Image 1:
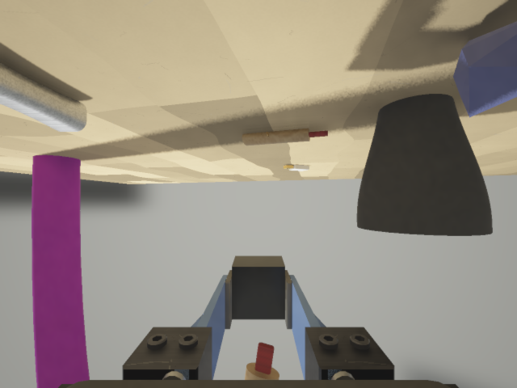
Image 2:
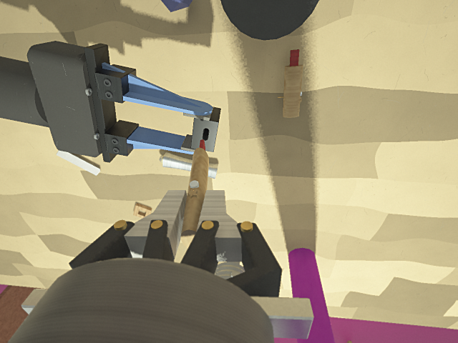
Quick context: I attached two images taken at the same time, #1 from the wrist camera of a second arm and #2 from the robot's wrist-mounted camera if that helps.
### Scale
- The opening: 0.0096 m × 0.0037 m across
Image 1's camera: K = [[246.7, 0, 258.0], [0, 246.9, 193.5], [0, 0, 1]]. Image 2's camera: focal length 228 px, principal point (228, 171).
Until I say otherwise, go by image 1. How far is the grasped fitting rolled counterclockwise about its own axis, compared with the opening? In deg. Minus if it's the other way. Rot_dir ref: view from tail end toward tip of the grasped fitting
14
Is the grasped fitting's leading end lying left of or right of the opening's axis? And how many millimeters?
2.7 mm right
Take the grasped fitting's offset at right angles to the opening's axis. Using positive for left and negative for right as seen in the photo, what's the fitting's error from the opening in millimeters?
-2.7 mm
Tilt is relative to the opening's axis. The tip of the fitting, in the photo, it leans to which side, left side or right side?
right
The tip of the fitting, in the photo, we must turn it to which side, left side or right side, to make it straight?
left
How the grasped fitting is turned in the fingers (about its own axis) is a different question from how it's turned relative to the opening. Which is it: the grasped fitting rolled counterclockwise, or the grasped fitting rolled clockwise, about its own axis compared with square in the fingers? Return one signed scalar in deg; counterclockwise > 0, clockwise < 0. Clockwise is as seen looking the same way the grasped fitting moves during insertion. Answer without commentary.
0
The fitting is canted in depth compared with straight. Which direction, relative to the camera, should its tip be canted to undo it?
Away from the camera
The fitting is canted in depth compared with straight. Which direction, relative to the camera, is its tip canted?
Toward the camera
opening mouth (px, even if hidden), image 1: (261, 309)
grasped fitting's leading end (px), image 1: (266, 345)
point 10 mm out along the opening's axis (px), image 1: (261, 328)
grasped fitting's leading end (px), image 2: (202, 144)
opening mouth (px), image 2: (205, 134)
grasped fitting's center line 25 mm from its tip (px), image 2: (199, 171)
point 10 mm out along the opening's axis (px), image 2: (204, 141)
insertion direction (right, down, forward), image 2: [0.03, -0.60, 0.80]
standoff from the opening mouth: 19.4 mm
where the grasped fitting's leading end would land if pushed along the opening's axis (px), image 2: (206, 131)
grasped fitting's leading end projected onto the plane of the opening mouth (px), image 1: (266, 309)
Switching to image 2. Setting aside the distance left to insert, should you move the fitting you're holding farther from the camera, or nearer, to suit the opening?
Farther
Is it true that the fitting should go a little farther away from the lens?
Yes
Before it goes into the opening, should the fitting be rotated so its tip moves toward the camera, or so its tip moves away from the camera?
It should be rotated so its tip moves away from the camera.
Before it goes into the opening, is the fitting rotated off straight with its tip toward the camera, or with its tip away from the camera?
It's rotated with its tip toward the camera.
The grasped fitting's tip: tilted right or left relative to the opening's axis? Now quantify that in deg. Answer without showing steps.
5 degrees left
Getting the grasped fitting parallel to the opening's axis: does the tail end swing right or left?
left
